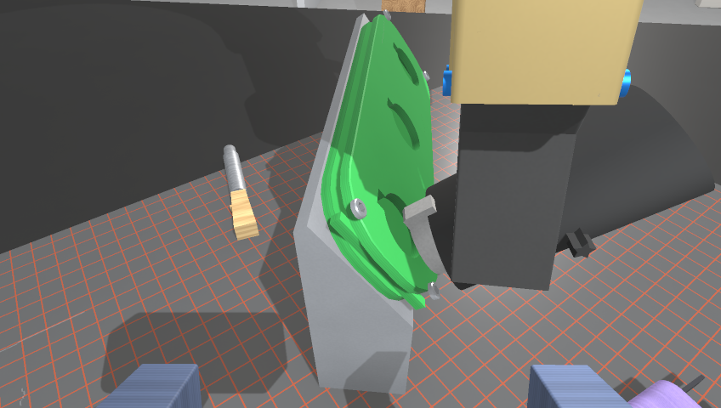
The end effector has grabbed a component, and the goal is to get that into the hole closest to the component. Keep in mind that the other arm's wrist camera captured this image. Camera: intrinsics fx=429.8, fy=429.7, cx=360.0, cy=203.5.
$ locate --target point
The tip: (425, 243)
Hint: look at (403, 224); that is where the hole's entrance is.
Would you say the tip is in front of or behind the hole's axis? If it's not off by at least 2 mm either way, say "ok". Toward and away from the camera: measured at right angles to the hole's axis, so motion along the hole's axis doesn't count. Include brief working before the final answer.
Tip at (425, 243), hole at (403, 224)
Gap along the axis ≈ 4.4 mm
Pushed straight in, it lands at (413, 248)
Its miss has a component of 0.5 px away from the viewer
Scale that way ≈ 1.2 px/mm
Offset = 0.5 / 1.2 = 0.4 mm
Answer: ok
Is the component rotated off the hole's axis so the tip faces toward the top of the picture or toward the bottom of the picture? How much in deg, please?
3° down
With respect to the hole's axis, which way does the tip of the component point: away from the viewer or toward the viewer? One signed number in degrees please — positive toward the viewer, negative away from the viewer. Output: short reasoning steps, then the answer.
If it were straight, the component would be seen about 69° from end-on
It's seen about 73° from end-on
Its back end leans 73 - 69 = 4° away from the viewer, so its tip points toward the viewer
Answer: 4
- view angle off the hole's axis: 67°
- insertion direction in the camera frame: [-0.81, 0.38, 0.45]
